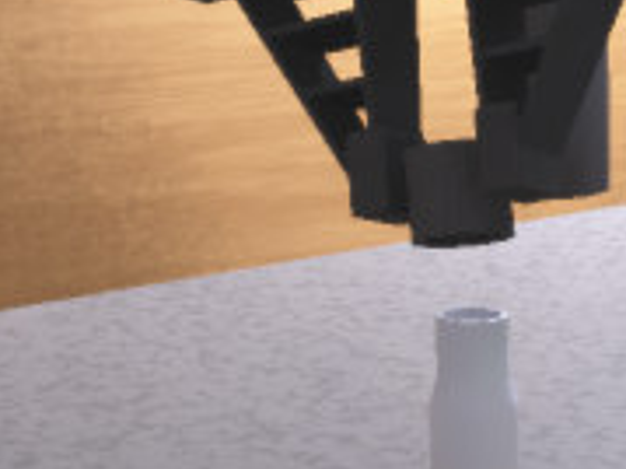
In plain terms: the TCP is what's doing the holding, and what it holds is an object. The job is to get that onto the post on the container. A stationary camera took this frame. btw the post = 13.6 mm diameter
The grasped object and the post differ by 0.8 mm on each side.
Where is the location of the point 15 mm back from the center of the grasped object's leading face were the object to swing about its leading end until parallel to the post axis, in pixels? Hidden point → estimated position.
(461, 159)
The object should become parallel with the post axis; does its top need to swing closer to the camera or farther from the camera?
Closer
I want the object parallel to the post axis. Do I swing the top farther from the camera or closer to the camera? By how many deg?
Closer, 18.2°
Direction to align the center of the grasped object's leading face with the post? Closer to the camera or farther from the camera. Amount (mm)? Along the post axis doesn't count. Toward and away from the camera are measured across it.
Hard to tell from this view: somewhere between 5.0 mm closer and 9.0 mm farther. A closer look or another angle would help.
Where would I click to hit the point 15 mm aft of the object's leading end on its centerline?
(456, 160)
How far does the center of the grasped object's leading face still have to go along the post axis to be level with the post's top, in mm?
13.6 mm
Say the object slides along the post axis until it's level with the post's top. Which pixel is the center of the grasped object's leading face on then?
(464, 312)
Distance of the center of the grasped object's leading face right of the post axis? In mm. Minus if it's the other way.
-1.4
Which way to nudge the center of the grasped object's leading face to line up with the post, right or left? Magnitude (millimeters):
Right, 1.4 mm
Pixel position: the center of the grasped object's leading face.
(463, 239)
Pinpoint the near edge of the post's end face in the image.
(472, 321)
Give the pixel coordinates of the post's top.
(472, 314)
